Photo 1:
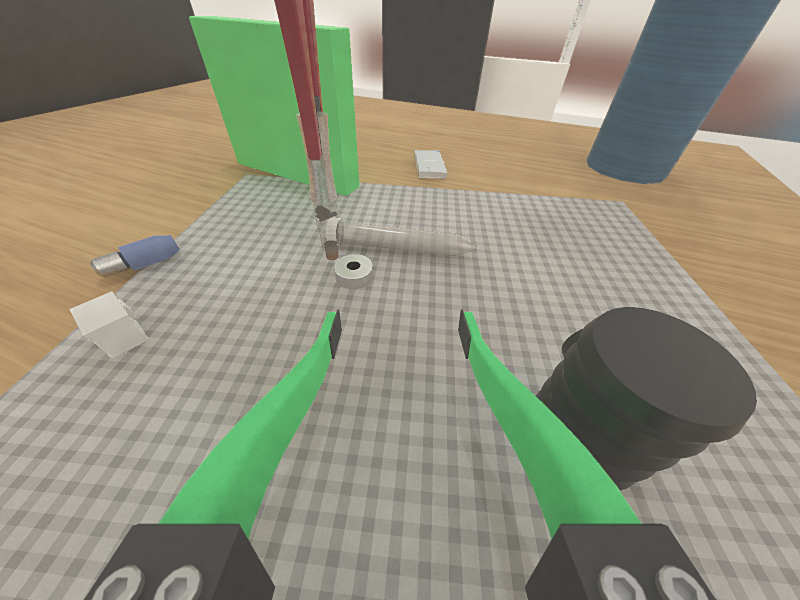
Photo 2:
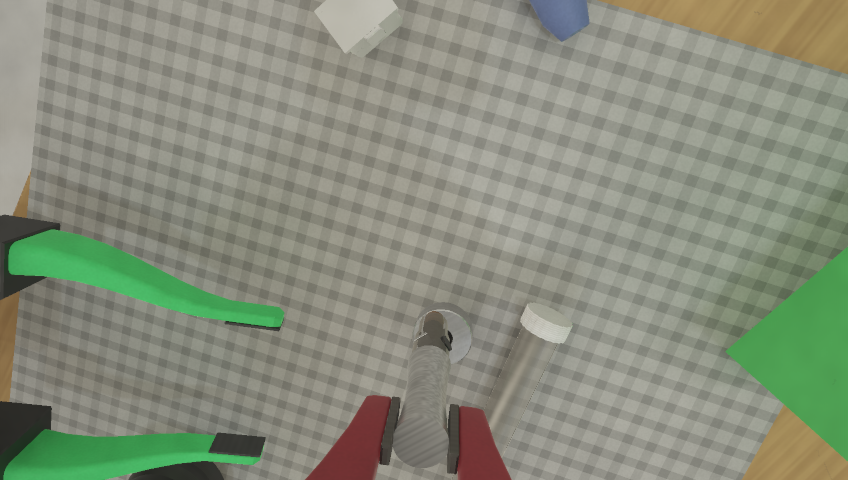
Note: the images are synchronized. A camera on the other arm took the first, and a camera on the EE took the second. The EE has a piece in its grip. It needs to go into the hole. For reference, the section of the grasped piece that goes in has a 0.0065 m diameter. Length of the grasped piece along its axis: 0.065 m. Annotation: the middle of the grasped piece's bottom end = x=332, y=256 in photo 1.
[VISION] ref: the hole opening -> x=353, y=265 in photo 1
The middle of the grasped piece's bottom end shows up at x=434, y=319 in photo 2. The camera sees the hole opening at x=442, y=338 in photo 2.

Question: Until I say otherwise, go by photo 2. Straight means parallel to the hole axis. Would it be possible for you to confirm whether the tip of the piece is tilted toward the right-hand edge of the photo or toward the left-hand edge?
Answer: It is tilted toward the left-hand edge.
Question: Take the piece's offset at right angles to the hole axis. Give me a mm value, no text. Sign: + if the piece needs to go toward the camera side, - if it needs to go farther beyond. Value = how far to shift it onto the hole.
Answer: -9.8
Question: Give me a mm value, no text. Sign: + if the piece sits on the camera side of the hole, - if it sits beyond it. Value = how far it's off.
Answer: 9.8
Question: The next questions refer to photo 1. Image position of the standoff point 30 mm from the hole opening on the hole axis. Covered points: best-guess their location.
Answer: x=348, y=216
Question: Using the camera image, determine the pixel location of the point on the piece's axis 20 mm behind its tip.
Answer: x=327, y=221
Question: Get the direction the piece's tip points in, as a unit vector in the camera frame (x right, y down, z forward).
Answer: [-0.03, 0.75, 0.67]
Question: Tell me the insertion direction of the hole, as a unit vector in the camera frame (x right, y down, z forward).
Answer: [-0.03, 0.71, 0.71]
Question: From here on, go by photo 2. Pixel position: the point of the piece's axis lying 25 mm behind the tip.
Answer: x=430, y=354
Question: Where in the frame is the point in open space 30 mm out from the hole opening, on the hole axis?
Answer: x=433, y=380
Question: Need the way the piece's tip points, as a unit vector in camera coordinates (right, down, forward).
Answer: [0.06, -0.22, 0.97]
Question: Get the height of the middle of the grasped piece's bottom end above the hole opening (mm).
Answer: 8.6
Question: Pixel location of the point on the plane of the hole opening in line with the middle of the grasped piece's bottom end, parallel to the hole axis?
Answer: x=436, y=310
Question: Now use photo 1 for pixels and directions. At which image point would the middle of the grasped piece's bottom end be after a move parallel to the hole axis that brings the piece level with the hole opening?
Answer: x=334, y=269
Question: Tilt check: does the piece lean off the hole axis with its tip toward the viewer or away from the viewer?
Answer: Toward
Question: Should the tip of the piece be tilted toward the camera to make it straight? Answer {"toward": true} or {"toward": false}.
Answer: {"toward": false}
